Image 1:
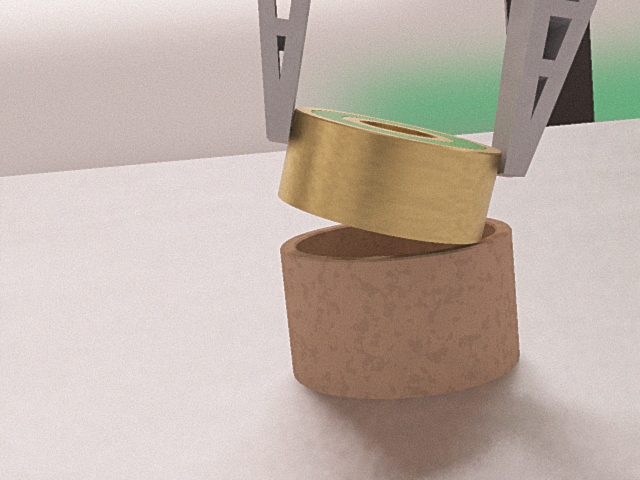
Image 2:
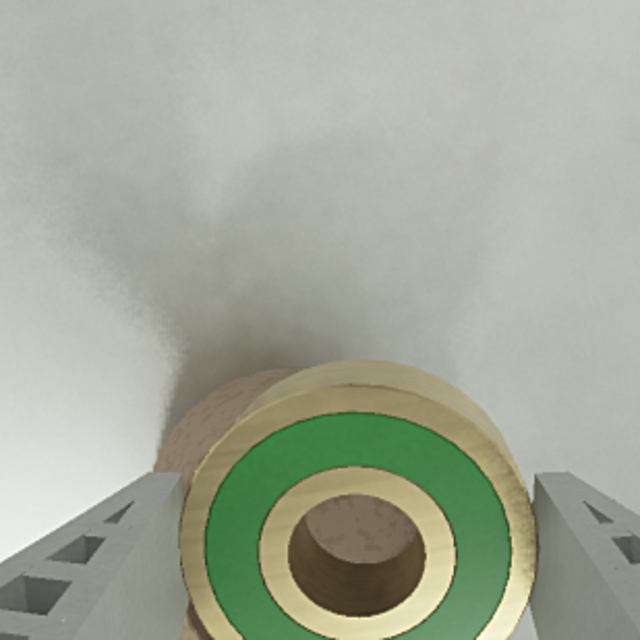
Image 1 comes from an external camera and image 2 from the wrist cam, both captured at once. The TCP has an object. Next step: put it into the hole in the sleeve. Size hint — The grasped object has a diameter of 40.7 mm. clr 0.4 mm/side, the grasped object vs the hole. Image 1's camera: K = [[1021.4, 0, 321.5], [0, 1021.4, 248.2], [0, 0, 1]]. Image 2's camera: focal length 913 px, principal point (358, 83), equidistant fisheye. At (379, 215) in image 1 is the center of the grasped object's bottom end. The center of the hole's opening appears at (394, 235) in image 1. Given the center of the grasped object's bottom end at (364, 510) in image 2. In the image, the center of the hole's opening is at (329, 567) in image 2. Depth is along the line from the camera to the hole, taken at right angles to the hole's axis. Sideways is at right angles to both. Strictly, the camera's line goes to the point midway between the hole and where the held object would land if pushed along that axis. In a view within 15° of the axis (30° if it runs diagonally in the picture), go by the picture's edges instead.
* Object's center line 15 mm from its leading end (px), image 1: (395, 140)
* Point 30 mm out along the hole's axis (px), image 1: (381, 89)
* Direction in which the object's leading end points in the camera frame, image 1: [-0.20, 0.96, 0.20]
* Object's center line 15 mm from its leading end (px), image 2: (357, 550)
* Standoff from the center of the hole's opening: 6.2 mm
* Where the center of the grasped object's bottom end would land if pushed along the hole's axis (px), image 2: (352, 495)
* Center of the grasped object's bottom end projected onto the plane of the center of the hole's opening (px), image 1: (382, 246)
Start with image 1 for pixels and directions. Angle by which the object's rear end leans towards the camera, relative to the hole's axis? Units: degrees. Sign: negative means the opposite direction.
0
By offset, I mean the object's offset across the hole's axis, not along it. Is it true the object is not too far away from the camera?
Yes
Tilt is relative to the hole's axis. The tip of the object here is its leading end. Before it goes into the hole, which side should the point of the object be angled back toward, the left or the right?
It should be angled back toward the right.
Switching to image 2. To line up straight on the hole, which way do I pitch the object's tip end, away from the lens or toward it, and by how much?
Toward the lens, 10°
